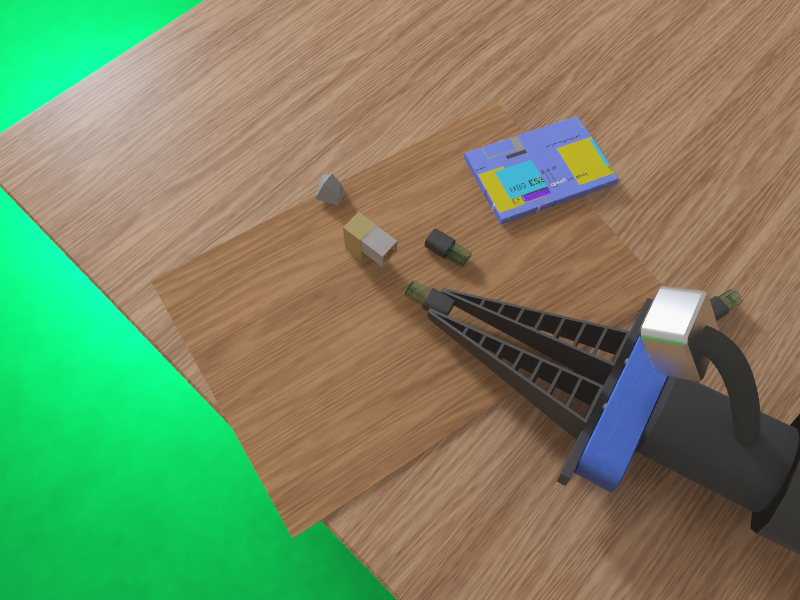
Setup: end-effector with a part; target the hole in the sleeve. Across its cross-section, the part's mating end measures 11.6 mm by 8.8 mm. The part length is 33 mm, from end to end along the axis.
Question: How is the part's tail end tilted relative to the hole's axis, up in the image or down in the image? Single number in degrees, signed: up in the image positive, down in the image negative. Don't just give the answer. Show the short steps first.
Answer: Tip at (408, 287)
30 mm back along its center line: (446, 308)
If it were straight, that would be at (442, 313)
The difference has a component of 6.4 px up in the image
At about 1.45 px/mm, that's 6.4 / 1.45 = 4.4 mm
Its tail end leans asin(4.4 / 30) = 8° that way, so its tip points down in the image
Answer: 8
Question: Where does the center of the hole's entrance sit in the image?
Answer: (389, 254)
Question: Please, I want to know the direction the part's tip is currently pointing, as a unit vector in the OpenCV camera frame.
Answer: [-0.86, -0.47, 0.21]
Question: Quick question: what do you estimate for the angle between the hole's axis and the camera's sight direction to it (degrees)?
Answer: 72
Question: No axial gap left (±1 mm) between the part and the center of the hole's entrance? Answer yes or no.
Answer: no
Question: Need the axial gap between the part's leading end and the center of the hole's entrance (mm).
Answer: 25.3
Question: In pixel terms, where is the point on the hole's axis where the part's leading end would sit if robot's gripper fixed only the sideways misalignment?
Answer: (417, 274)
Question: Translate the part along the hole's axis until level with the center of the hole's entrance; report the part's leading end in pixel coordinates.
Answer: (381, 267)
